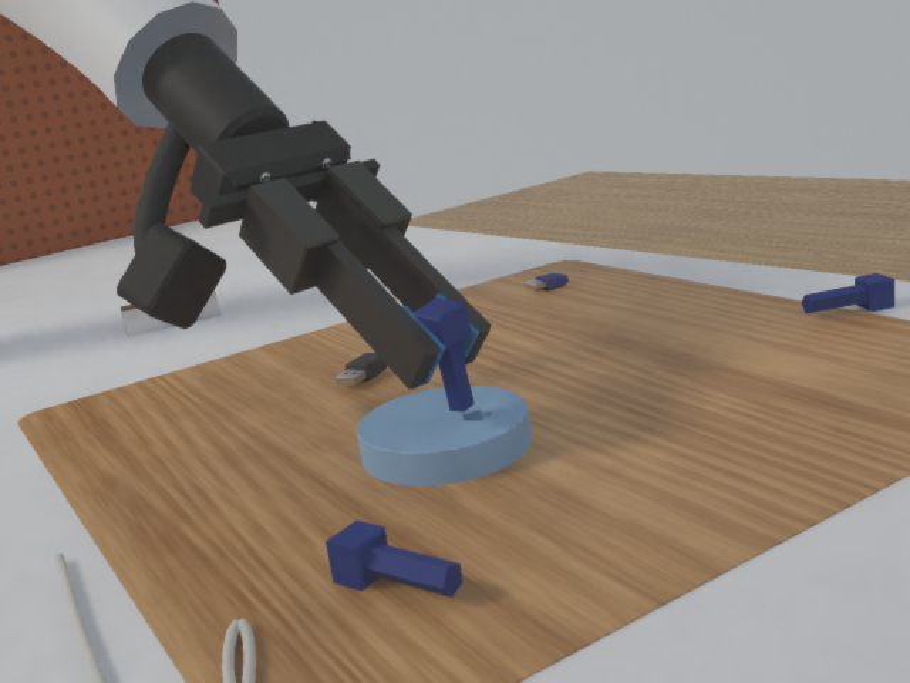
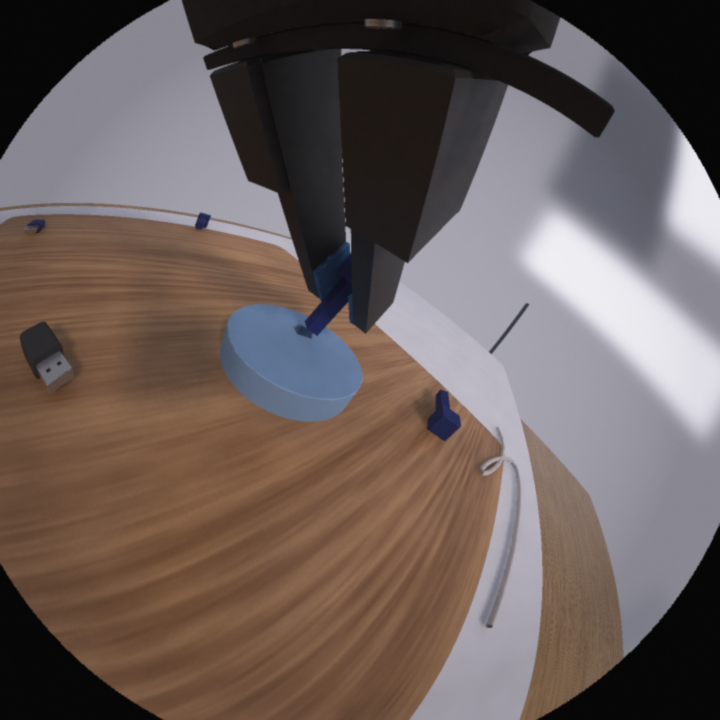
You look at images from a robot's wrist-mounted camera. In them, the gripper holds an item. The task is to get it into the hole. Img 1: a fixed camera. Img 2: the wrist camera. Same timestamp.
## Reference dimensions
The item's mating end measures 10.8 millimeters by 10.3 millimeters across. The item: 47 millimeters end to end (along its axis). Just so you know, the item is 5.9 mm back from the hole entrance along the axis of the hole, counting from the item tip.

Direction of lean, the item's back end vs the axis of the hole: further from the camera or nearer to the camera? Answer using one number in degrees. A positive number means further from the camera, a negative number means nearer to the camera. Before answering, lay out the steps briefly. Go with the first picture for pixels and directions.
If it were straight, the item would be seen about 69° from end-on
It's seen about 59° from end-on
Its back end leans 69 - 59 = 10° nearer to the camera, so its lower end points further from the camera
Answer: -10

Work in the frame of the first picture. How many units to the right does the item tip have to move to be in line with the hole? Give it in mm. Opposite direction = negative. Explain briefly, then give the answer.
Lower end at x=461, y=405, hole at x=476, y=414
Gap along the axis ≈ 5.9 mm
Pushed straight in, it lands at x=463, y=418
Its miss has a component of 13.2 px to the left
Scale that way ≈ 2.34 px/mm
Offset = 13.2 / 2.34 = 5.6 mm
Answer: 5.6

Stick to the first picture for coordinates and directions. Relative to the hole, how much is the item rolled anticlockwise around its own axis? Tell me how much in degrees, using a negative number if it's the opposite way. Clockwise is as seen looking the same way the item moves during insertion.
-11

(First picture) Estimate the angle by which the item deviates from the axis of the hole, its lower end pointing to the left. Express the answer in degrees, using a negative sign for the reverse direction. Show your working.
Lower end at x=461, y=405
30 mm back along its center line: x=446, y=344
If it were straight, that would be at x=452, y=338
The difference has a component of 6.2 px to the left
At about 2.42 px/mm, that's 6.2 / 2.42 = 2.6 mm
Its back end leans asin(2.6 / 30) = 5° that way, so its lower end points to the right
Answer: -5

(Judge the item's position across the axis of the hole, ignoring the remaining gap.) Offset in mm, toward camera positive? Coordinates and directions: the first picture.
1.9 mm
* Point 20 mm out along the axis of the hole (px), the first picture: x=470, y=371
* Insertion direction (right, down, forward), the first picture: [0.13, 0.95, 0.29]
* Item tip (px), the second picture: x=312, y=328
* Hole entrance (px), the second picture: x=303, y=330
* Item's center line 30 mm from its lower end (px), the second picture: x=349, y=286
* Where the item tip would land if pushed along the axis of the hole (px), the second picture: x=307, y=337

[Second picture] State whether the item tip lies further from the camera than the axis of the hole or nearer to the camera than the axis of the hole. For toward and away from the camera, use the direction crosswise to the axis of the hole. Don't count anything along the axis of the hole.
Nearer

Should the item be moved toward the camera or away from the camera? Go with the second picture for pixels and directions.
away from the camera
